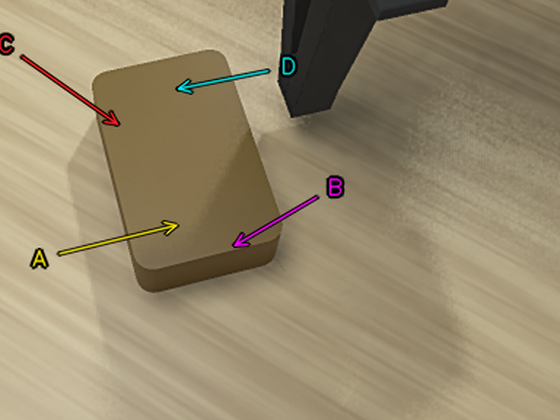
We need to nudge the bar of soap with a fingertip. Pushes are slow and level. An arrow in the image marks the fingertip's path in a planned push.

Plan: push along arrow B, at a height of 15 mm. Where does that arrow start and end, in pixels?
From [316, 197] to [235, 245]

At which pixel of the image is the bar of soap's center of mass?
[182, 166]

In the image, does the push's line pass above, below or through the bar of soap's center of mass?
Below it

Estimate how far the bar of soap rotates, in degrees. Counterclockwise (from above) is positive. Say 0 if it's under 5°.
-25
